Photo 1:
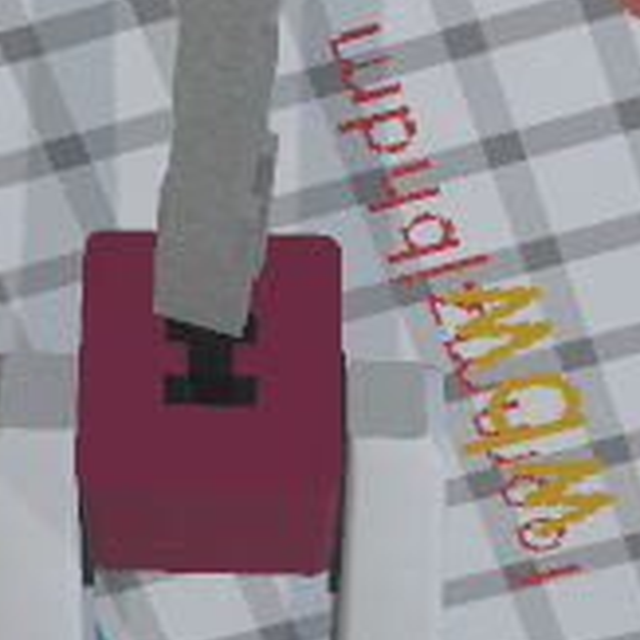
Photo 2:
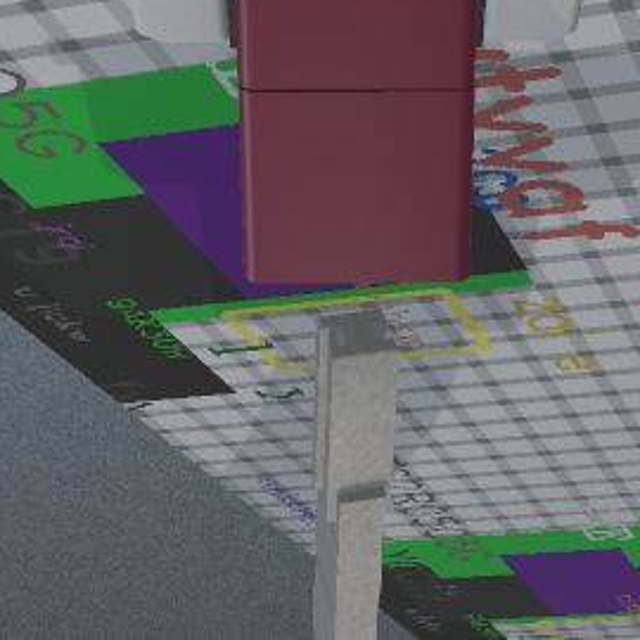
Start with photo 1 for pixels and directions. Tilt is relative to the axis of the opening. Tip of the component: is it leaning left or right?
Left.
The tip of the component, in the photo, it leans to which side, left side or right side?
left
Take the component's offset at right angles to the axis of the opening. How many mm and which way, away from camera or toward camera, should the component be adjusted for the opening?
2 mm toward the camera.
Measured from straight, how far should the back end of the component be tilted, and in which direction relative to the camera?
6°, toward the camera
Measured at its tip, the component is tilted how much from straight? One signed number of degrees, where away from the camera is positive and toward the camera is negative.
-6°
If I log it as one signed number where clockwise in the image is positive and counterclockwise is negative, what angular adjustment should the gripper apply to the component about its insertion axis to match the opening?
-15°
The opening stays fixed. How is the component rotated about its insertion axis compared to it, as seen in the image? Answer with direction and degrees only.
clockwise 15 degrees
